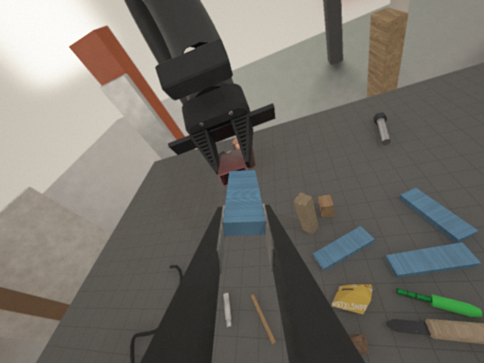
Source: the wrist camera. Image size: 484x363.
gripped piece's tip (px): (242, 175)
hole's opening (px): (233, 176)
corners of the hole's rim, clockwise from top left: (219, 176), (244, 167), (247, 177), (223, 185)
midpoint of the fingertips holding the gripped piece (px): (244, 214)
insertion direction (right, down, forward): [-0.05, -0.41, 0.91]
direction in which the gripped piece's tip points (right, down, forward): [-0.01, -0.41, 0.91]
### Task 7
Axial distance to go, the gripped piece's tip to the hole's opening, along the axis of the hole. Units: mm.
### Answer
Hard to tell at this size: about 0 to 16 mm. A closer look would help.
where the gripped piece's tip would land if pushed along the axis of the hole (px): (242, 175)
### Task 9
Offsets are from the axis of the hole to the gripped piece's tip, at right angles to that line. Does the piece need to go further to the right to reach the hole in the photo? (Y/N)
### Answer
N
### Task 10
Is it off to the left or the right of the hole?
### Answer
right
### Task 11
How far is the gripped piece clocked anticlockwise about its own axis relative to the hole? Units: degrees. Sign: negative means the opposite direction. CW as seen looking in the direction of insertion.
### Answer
-18
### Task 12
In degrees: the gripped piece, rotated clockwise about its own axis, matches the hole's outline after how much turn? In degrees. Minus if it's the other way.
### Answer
-18
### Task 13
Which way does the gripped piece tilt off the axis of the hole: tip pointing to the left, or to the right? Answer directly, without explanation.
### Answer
right
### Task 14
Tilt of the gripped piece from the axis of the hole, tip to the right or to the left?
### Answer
right
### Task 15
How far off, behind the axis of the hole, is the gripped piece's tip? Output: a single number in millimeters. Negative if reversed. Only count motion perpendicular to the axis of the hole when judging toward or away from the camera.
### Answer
-1.2
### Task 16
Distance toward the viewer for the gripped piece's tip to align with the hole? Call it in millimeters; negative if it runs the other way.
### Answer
-1.2
